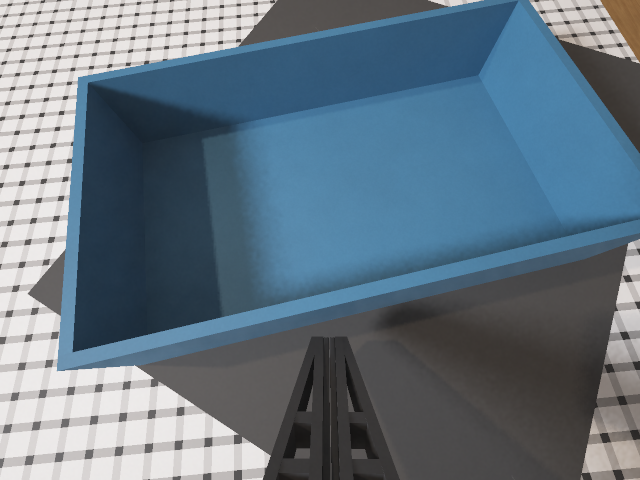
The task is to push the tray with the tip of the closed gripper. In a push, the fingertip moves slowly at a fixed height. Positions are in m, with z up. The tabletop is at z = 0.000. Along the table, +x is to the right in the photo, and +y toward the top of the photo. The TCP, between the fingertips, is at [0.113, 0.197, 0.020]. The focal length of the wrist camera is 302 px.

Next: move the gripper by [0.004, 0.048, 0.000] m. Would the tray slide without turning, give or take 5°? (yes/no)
yes

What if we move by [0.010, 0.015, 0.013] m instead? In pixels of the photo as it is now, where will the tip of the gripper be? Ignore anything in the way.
[362, 294]

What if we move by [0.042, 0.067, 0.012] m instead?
[440, 152]

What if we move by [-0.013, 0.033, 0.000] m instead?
[292, 253]
